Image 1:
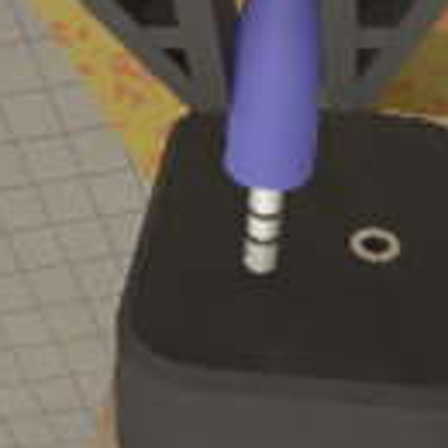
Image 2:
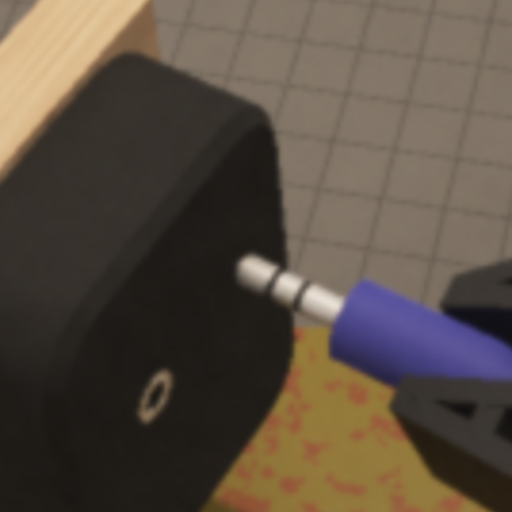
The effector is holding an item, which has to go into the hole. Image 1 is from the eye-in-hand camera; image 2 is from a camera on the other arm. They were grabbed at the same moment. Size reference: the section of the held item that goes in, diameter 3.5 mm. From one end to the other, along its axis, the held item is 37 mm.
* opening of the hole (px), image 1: (375, 244)
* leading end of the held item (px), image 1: (260, 265)
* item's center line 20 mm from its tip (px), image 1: (273, 118)
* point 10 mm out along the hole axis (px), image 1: (385, 179)
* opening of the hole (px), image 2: (155, 396)
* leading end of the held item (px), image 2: (241, 268)
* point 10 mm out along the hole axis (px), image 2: (230, 434)
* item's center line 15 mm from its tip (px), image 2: (358, 323)
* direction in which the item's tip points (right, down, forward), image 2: [-0.84, -0.37, 0.40]
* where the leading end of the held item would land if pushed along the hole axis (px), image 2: (214, 255)
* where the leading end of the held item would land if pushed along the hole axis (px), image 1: (258, 288)
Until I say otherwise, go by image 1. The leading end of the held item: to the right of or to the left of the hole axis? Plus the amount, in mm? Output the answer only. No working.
13.3 mm left
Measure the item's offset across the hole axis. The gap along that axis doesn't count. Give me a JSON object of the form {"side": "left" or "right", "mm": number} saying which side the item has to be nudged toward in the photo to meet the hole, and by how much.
{"side": "right", "mm": 13.3}
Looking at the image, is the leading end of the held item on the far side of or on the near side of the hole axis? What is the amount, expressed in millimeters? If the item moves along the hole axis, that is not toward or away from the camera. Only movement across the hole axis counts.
10.7 mm to the near side
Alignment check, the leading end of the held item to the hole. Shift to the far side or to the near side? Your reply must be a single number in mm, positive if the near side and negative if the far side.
-10.7
